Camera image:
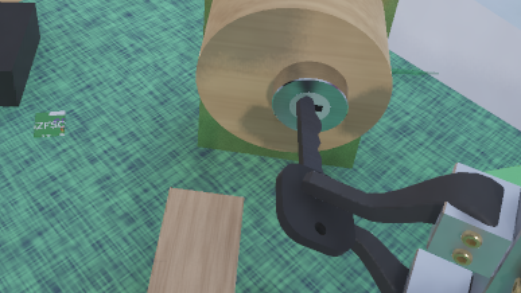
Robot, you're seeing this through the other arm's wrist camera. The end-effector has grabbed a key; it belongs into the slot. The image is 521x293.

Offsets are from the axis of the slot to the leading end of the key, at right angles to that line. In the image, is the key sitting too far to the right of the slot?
No
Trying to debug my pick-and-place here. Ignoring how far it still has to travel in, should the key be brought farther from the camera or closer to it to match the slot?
Farther
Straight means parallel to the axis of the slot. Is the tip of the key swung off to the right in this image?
No.
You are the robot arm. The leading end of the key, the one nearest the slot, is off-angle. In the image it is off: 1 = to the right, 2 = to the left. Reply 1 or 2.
2
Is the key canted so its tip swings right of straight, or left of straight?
Left
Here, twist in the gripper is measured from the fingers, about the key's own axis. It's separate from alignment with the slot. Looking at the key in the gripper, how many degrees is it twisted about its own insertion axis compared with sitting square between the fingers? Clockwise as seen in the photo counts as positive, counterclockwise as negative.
27°
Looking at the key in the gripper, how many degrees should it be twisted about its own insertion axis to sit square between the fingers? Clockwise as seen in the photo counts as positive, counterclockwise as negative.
-27°
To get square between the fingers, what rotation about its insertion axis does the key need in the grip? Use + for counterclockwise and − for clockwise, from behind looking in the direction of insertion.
27°
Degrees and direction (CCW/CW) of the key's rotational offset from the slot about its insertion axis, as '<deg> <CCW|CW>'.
27 CW
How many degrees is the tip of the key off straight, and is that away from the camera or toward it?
2°, toward the camera
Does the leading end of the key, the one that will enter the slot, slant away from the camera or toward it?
toward
